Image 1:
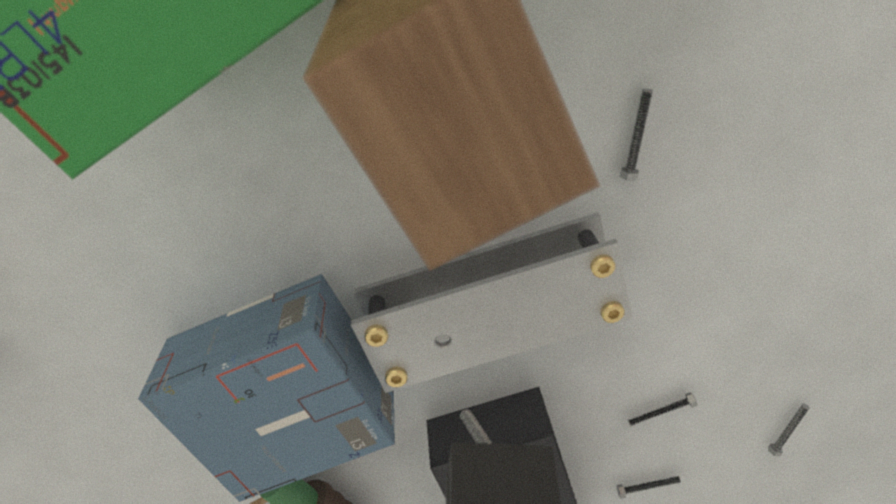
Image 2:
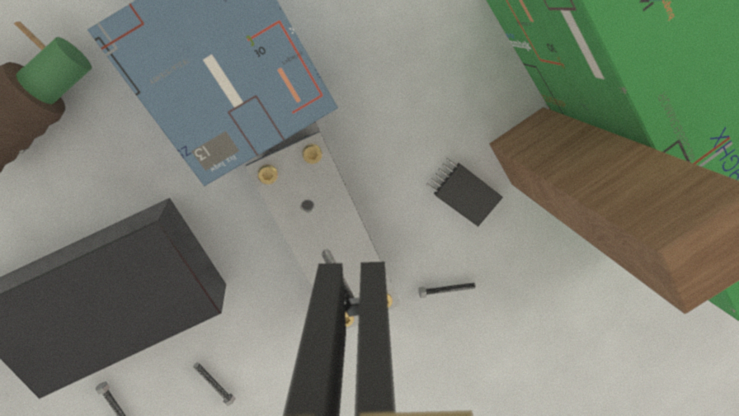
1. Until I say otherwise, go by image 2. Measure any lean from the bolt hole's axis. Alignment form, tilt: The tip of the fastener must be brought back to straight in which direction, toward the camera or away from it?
The tip must be brought back 15° away from the camera.
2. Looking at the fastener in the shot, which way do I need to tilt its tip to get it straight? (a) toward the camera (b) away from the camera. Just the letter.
b
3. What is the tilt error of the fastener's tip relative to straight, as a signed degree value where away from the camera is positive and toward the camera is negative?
-15°
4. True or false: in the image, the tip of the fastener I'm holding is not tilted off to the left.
False
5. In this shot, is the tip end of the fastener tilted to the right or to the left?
It's tilted to the left.
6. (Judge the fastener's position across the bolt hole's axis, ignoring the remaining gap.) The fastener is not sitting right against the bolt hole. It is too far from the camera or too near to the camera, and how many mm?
Too far from the camera, by 3.0 mm.
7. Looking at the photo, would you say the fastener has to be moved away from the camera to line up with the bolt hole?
No
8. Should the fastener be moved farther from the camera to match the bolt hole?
No
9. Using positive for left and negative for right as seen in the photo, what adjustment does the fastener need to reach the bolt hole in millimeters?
+2.8 mm
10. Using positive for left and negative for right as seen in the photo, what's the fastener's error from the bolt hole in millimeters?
-2.8 mm
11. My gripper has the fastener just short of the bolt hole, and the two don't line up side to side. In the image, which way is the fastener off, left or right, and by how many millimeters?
Right, 2.8 mm
